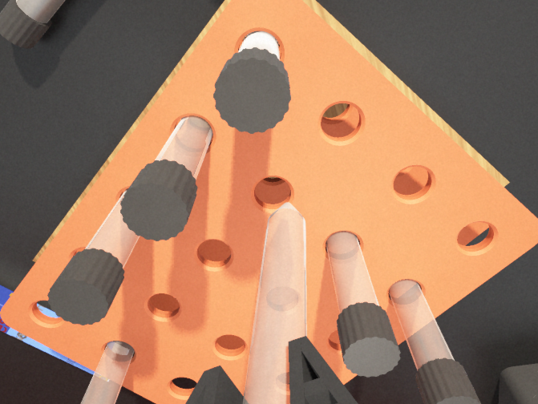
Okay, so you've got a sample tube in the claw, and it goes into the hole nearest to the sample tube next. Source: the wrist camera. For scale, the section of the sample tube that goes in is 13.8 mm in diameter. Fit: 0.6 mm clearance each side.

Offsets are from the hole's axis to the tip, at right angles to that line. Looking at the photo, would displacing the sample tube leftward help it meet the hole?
Yes
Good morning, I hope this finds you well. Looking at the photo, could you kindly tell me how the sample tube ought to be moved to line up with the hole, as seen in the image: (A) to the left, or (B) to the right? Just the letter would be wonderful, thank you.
A
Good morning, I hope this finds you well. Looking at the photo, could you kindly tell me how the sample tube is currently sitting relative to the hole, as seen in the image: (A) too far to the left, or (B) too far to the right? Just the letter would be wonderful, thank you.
B
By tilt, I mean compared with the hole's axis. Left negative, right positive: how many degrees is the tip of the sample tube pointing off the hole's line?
4°
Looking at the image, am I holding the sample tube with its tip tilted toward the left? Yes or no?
No
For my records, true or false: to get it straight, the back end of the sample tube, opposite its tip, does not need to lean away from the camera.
True
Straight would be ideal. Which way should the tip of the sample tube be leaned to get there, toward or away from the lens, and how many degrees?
Away from the lens, 2°
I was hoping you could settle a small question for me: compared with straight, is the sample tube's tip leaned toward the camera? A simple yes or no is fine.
Yes
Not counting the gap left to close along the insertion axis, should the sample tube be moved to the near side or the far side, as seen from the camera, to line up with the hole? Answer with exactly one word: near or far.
near
